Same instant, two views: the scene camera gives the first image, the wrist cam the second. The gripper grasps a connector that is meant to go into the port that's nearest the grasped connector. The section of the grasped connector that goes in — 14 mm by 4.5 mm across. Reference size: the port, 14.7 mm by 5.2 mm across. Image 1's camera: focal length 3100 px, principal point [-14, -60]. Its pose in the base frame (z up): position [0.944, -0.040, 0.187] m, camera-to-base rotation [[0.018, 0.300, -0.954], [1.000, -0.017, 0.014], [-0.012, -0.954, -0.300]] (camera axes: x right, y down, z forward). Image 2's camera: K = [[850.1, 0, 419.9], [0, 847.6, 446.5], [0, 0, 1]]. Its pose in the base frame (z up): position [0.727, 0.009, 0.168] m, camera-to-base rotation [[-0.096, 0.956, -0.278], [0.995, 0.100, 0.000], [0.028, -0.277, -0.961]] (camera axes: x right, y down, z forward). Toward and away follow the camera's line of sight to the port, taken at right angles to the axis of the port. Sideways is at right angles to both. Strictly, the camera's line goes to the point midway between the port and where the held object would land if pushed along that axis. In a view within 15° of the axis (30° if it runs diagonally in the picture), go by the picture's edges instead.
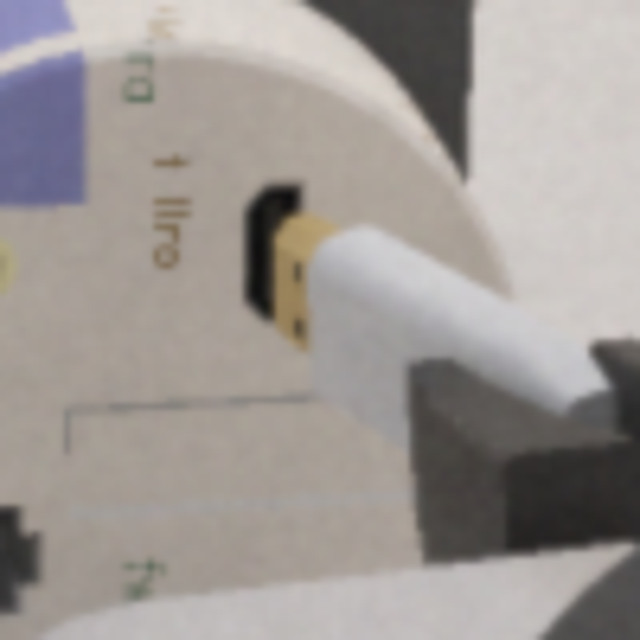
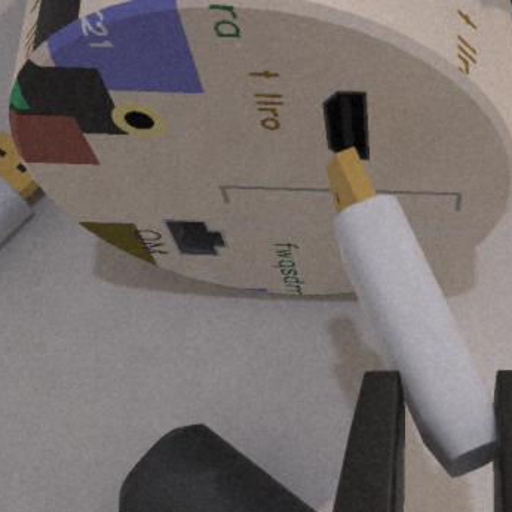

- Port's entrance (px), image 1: [273, 253]
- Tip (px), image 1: [292, 280]
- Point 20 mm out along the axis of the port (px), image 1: [311, 334]
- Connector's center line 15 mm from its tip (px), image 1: [382, 334]
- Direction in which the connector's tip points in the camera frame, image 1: [-0.50, -0.26, 0.83]
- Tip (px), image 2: [344, 180]
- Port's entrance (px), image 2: [346, 127]
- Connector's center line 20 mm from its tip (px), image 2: [398, 297]
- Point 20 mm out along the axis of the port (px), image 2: [341, 248]
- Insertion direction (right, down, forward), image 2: [0.02, -0.96, 0.28]
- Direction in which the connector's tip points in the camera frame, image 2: [-0.40, -0.89, 0.24]
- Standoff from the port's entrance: 9.8 mm
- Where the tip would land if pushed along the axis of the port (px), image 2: [346, 121]
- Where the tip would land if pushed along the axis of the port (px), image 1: [274, 242]

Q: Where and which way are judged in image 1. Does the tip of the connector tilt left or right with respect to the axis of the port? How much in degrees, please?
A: Left, 22°

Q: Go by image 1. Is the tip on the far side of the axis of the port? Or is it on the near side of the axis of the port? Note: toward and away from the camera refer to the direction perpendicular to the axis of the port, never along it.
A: Near side

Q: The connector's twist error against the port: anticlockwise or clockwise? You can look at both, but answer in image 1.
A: The twist error is anticlockwise.

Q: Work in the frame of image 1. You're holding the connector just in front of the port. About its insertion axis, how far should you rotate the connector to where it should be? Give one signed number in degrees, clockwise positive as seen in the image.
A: +3°
